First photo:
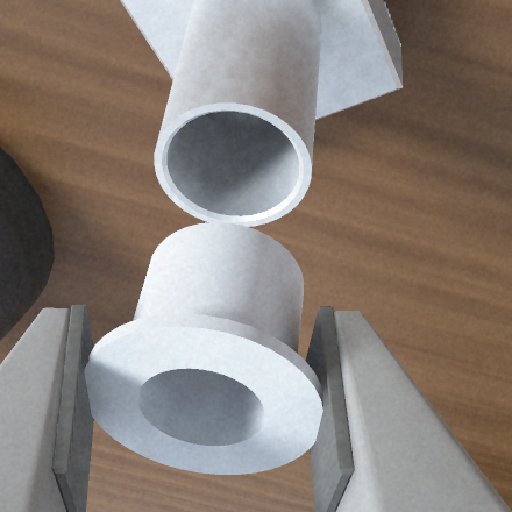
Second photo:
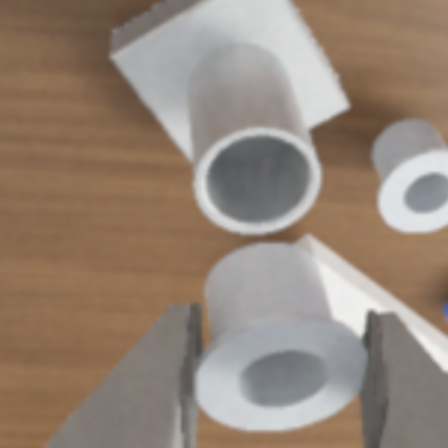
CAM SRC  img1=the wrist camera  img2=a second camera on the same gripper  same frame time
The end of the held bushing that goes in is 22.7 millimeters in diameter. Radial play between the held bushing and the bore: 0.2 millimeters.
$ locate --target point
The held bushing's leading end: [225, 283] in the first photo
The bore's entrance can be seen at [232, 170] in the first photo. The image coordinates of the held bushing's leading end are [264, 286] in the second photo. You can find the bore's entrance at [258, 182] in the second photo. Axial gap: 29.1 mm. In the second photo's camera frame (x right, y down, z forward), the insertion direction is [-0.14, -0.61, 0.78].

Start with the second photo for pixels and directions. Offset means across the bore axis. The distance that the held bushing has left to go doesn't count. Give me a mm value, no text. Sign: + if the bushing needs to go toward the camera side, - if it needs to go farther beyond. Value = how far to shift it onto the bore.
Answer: 3.7
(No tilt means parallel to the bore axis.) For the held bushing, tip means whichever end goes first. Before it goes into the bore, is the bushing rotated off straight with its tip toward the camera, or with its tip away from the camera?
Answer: It's rotated with its tip toward the camera.
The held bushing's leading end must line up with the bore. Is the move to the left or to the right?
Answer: right
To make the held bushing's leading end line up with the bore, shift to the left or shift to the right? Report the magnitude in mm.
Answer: 2.8 mm right
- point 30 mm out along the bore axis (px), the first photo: [210, 304]
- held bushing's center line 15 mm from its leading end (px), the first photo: [210, 362]
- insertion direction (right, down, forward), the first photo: [0.13, -0.81, 0.57]
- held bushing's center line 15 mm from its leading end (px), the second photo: [276, 346]
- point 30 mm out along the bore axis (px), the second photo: [276, 272]
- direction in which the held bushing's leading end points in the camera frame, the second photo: [-0.16, -0.67, 0.72]
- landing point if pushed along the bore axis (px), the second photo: [248, 199]
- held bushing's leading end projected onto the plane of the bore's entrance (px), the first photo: [245, 152]
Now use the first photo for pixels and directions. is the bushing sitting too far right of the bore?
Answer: yes
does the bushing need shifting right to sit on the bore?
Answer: no
